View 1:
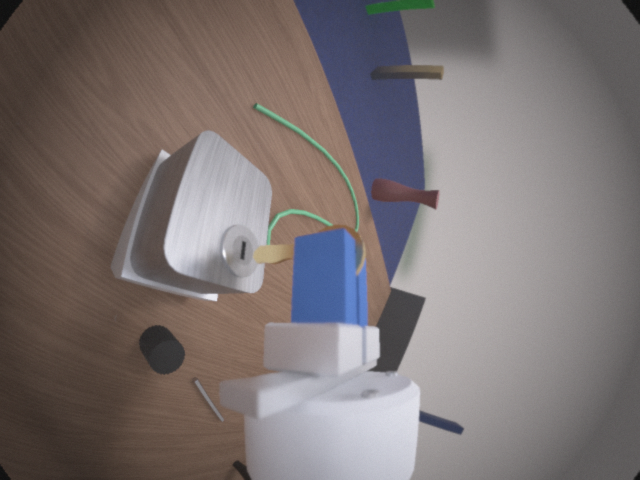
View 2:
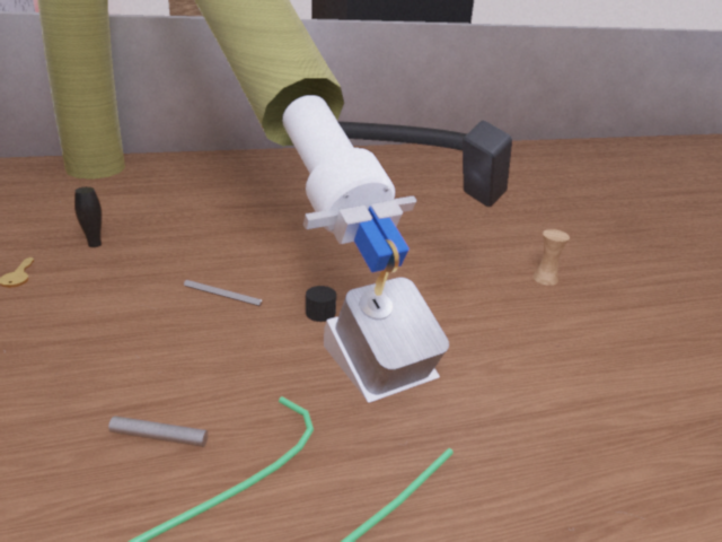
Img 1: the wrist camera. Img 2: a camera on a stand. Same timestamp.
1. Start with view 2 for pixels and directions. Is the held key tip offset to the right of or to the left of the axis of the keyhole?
left

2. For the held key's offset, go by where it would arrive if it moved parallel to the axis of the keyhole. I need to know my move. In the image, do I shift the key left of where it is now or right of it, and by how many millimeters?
Right of it, 2.7 mm

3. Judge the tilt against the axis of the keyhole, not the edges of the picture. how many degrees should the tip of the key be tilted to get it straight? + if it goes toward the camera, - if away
-4°
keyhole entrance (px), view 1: (243, 250)
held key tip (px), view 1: (254, 255)
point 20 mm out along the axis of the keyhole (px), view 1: (275, 244)
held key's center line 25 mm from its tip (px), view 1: (299, 255)
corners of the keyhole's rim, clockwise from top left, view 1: (242, 240), (246, 242), (244, 260), (240, 258)
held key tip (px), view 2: (376, 294)
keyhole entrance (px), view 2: (376, 304)
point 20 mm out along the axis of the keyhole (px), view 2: (383, 288)
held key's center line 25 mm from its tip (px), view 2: (383, 271)
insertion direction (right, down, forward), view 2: [-0.25, 0.62, 0.75]
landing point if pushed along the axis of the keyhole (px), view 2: (374, 300)
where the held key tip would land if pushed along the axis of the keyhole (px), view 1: (242, 257)
